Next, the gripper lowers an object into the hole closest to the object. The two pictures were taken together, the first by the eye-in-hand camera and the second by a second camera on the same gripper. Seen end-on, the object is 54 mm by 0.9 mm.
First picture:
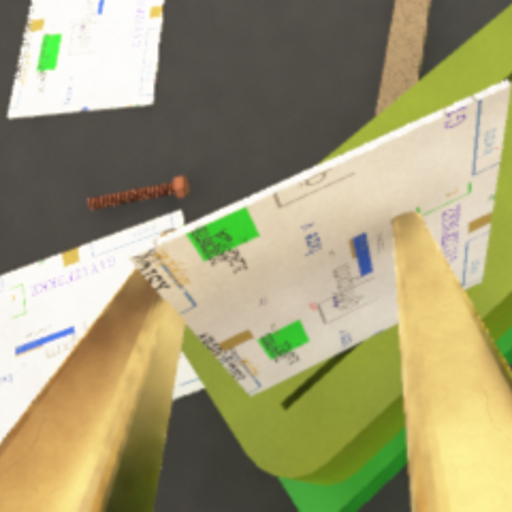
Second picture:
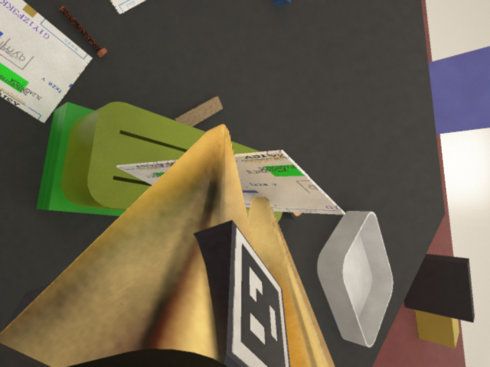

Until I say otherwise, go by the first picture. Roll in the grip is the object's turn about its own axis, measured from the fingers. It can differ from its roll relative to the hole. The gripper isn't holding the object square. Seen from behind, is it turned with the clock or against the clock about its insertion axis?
It's turned against the clock.
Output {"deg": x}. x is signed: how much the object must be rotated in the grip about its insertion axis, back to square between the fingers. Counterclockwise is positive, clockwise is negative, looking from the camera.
{"deg": -21.8}
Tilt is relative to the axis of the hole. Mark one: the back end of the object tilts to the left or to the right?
right
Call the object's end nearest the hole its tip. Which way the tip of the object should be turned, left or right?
It should be turned to the right.
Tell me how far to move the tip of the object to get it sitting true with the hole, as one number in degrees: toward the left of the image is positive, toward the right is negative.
-4.9°
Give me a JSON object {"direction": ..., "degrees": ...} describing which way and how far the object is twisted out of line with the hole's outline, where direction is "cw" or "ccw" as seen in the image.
{"direction": "cw", "degrees": 13.9}
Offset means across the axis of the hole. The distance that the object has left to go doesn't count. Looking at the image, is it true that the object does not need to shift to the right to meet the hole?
No
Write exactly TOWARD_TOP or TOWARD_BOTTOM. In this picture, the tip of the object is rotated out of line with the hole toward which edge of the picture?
TOWARD_BOTTOM
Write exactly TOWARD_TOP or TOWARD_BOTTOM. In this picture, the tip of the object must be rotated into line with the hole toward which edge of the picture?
TOWARD_TOP
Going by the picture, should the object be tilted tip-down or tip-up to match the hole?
tip-up
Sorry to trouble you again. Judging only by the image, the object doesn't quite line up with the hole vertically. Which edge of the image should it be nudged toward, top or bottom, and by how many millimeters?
Top, 4 mm
